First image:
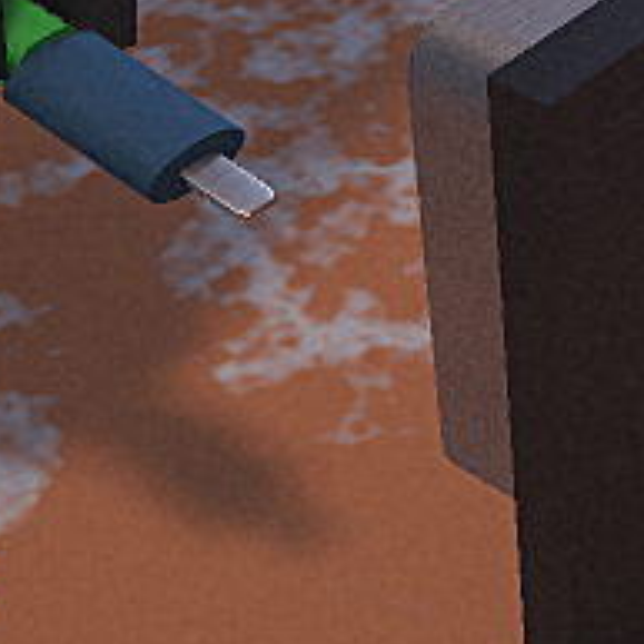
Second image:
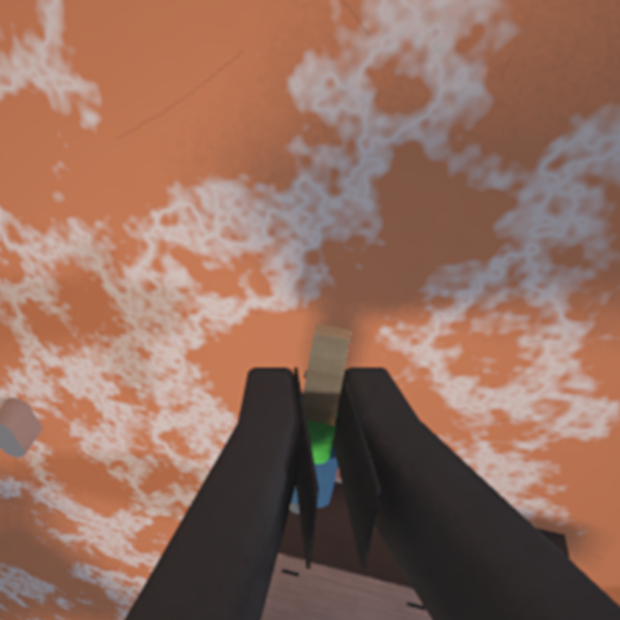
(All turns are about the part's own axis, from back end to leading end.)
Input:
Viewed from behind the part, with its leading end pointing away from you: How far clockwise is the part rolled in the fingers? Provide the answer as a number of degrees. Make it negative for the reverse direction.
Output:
+16
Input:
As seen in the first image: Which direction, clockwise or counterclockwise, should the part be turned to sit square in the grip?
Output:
Clockwise
